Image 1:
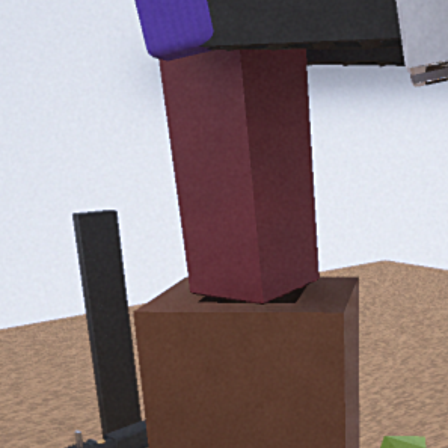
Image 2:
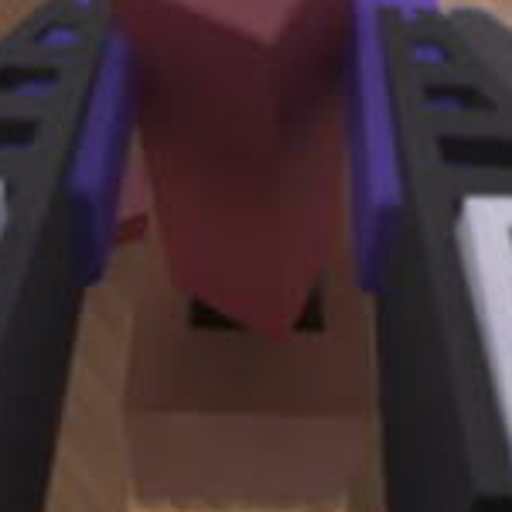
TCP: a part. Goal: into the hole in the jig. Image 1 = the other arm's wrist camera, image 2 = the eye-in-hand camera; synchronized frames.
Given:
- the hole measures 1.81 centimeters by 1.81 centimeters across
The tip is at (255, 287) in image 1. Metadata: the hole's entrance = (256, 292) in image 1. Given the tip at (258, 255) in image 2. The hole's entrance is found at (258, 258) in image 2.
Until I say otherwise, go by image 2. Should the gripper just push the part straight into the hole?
No. Tilt the part's tail end 5 deg to the right, pivoting on its tip. Turn it 27 deg anticlockwise, as seen from its tail end. Then slide it straight in.
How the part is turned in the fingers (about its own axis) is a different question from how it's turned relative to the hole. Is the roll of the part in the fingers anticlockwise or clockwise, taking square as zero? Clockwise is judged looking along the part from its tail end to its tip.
Clockwise
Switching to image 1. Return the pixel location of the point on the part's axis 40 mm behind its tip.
(233, 53)
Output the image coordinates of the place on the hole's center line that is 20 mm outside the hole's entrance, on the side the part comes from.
(249, 182)
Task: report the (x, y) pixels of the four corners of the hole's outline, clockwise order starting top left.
(196, 302), (221, 282), (309, 282), (295, 303)
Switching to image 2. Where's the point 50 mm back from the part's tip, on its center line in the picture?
(242, 33)
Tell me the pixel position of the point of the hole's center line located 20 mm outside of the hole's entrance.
(265, 189)
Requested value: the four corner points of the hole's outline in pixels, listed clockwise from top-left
(200, 192), (321, 196), (323, 332), (187, 328)
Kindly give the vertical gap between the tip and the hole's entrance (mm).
0.9 mm
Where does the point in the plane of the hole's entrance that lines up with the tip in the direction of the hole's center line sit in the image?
(258, 258)
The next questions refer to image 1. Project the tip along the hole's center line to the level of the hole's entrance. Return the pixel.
(256, 292)
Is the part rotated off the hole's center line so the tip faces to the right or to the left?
Right
